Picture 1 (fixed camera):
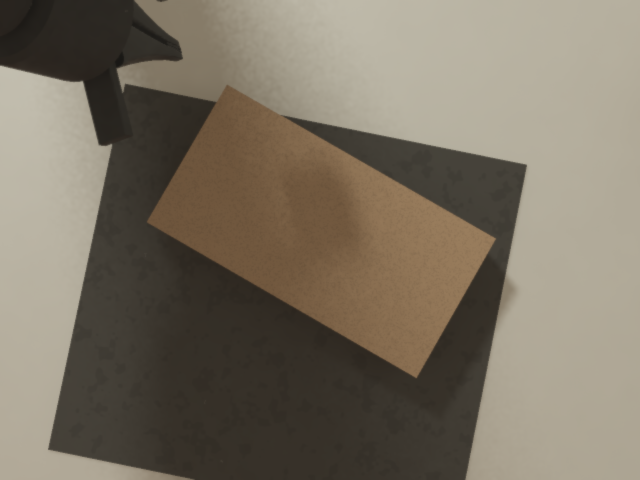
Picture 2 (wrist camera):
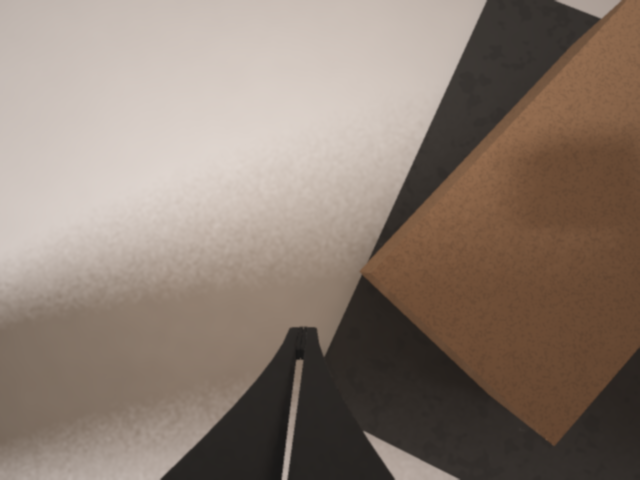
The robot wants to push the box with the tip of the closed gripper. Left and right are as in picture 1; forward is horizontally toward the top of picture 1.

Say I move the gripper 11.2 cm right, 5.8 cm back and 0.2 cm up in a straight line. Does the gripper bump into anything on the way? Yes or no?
Yes
